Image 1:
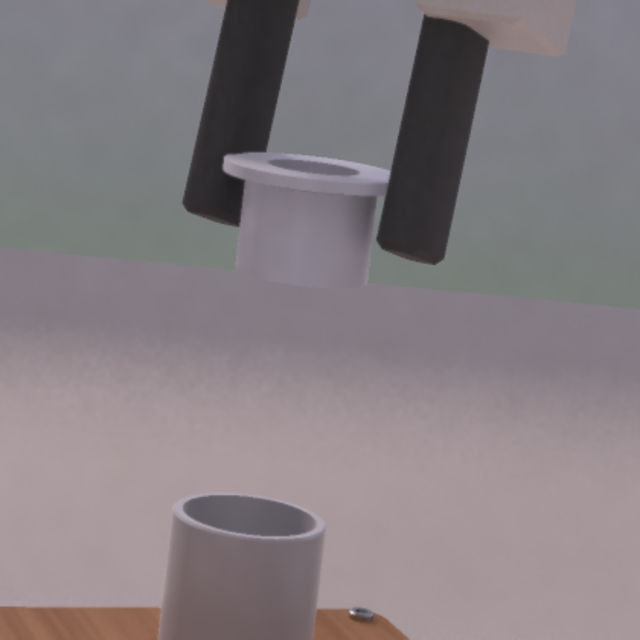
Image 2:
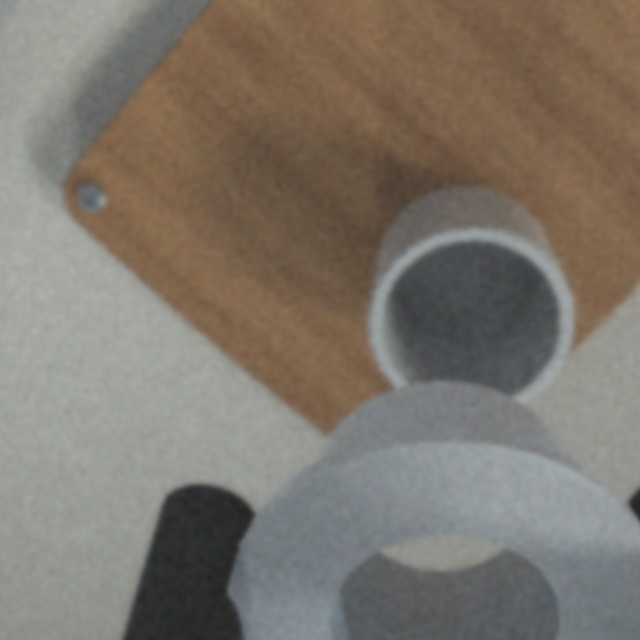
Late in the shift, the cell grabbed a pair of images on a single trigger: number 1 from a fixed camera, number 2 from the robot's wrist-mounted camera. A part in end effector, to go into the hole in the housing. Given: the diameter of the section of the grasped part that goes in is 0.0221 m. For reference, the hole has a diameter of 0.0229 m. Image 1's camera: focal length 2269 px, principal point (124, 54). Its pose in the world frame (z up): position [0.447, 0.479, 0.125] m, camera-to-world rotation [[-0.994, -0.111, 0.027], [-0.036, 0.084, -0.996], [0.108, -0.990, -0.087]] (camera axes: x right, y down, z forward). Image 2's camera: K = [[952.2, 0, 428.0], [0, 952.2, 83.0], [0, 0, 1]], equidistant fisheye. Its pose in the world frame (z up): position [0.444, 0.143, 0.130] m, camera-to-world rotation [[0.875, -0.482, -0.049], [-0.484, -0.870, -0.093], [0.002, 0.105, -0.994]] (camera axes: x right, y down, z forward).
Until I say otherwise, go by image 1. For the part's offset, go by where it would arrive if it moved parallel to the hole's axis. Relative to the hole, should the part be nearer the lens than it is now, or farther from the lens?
Farther

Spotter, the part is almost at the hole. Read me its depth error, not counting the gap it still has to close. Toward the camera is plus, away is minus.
+2 mm

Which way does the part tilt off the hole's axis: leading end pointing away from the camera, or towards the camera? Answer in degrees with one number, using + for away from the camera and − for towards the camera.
0

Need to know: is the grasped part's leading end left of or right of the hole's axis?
Right

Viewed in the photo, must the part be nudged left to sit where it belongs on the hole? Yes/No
Yes
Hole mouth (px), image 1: (249, 515)
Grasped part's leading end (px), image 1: (301, 274)
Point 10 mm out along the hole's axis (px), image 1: (256, 457)
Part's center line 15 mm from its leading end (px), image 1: (311, 185)
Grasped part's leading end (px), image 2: (441, 497)
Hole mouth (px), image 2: (471, 326)
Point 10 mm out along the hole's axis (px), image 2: (475, 356)
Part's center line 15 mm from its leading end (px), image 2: (444, 601)
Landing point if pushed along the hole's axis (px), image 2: (436, 325)
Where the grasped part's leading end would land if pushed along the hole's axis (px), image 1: (272, 521)

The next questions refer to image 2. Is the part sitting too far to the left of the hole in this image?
Yes
